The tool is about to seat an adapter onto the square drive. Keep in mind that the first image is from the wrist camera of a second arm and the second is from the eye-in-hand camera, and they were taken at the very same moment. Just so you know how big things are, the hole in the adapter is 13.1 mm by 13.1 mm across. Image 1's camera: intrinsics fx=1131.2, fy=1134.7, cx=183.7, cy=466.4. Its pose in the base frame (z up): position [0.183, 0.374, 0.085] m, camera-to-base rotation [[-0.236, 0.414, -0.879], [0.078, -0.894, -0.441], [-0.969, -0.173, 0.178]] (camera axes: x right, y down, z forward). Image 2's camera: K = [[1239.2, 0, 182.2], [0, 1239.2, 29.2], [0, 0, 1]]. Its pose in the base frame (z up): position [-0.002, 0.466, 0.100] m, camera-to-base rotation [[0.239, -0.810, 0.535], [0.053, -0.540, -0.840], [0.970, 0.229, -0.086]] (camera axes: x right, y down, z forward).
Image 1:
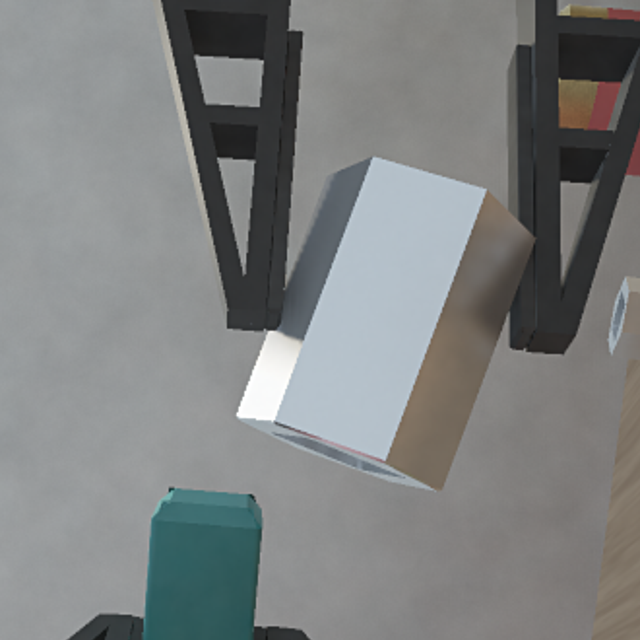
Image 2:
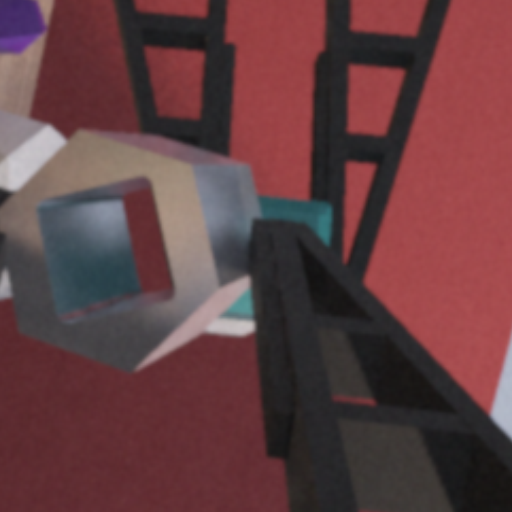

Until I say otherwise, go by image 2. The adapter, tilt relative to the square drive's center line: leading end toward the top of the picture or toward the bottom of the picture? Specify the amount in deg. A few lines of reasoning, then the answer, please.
Leading end at (178, 233)
30 mm back along its center line: (108, 248)
If it were straight, that would be at (192, 202)
The difference has a component of 44.7 px toward the bottom of the picture
At about 9.59 px/mm, that's 44.7 / 9.59 = 4.7 mm
Its back end leans asin(4.7 / 30) = 9° that way, so its leading end points toward the top of the picture
Answer: 9° up

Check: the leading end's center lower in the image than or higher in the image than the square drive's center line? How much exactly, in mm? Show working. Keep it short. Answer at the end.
Leading end at (178, 233), square drive at (284, 243)
Gap along the axis ≈ 6.2 mm
Pushed straight on, it lands at (176, 238)
Its miss has a component of 4.5 px toward the top of the picture
Scale that way ≈ 7.57 px/mm
Offset = 4.5 / 7.57 = 0.6 mm
Answer: 0.6 mm higher

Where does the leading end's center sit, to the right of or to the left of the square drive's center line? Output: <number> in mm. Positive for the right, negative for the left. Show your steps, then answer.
Leading end at (178, 233), square drive at (284, 243)
Gap along the axis ≈ 6.2 mm
Pushed straight on, it lands at (176, 238)
Its miss has a component of 107.4 px to the left
Scale that way ≈ 7.48 px/mm
Offset = 107.4 / 7.48 = 14.4 mm
Answer: -14.4

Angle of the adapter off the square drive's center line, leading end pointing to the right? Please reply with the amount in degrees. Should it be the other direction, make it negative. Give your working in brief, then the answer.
Leading end at (178, 233)
30 mm back along its center line: (108, 248)
If it were straight, that would be at (192, 202)
The difference has a component of 83.6 px to the left
At about 9.53 px/mm, that's 83.6 / 9.53 = 8.8 mm
Its back end leans asin(8.8 / 30) = 17° that way, so its leading end points to the right
Answer: 17

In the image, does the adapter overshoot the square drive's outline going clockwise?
No.

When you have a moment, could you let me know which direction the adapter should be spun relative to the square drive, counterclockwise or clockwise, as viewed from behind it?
Clockwise

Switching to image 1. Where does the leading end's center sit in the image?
(336, 454)

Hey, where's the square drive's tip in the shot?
(209, 497)

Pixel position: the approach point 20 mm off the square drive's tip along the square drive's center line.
(223, 326)

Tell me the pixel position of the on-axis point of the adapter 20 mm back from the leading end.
(395, 295)

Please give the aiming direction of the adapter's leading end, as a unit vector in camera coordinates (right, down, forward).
[-0.35, 0.93, -0.02]

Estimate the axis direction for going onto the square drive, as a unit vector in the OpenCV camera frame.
[-0.07, 0.99, 0.15]

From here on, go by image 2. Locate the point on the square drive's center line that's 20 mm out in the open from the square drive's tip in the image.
(306, 226)

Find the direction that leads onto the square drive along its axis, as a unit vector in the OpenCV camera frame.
[-0.05, 0.26, 0.96]

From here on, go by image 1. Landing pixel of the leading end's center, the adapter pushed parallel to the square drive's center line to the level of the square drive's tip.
(331, 506)

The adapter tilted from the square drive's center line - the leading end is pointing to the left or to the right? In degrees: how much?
16° left

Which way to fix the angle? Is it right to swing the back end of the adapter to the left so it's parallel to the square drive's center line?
yes

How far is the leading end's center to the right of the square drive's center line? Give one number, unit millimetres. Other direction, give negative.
14.3

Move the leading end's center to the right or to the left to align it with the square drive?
left
